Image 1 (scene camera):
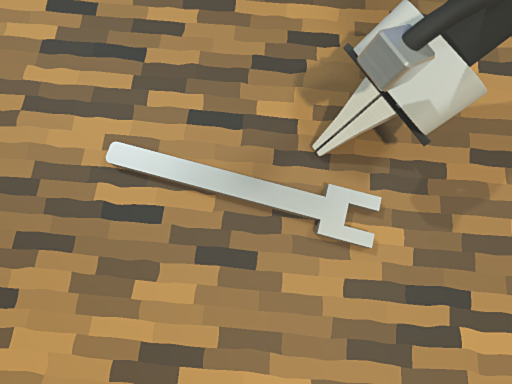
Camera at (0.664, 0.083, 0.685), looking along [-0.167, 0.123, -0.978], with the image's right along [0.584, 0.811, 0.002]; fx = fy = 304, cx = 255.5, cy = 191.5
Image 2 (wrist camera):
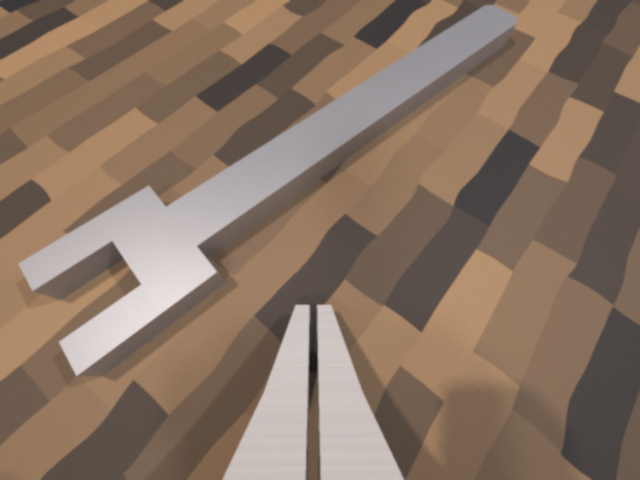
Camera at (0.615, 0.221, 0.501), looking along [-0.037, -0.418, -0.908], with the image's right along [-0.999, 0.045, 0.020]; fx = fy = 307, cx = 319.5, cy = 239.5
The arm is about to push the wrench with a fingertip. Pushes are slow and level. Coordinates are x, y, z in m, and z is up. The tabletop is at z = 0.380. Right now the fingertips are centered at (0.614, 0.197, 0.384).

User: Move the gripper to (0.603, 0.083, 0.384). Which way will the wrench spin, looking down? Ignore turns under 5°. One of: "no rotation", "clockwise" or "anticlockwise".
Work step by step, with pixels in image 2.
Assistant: The push goes from (313, 313) to (325, 96).
In image 2, it goes mostly up.
The center of mass is at (318, 145).
The push's line passes through the center of mass.
Pushing up, through the center of mass, slides it with almost no turn.
Answer: no rotation

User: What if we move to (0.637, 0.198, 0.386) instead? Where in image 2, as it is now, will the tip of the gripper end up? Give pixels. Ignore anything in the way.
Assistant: (251, 317)

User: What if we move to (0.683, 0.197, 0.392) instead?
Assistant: (115, 316)

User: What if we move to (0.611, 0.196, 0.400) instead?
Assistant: (322, 299)

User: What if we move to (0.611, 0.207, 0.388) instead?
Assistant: (323, 337)
